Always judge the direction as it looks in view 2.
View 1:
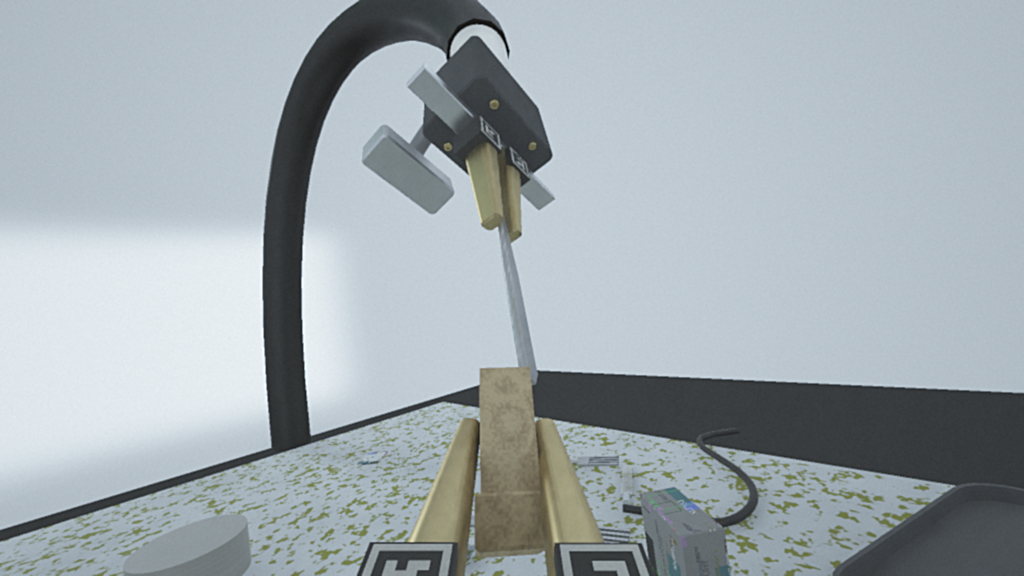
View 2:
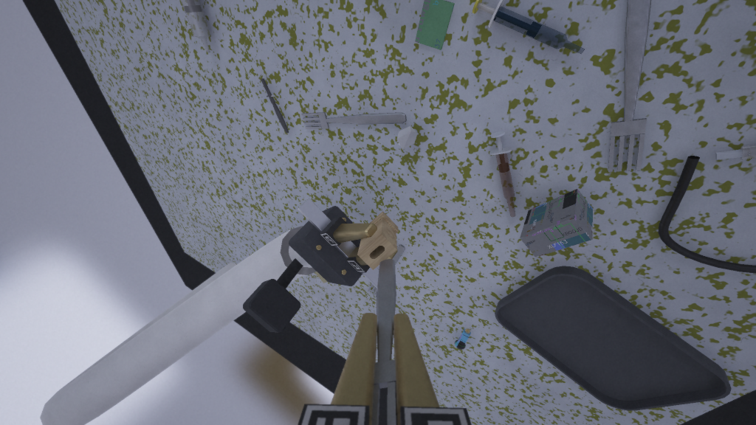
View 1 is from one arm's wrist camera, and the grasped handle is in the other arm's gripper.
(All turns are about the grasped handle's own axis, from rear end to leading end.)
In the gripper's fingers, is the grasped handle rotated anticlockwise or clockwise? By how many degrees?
anticlockwise, 12°
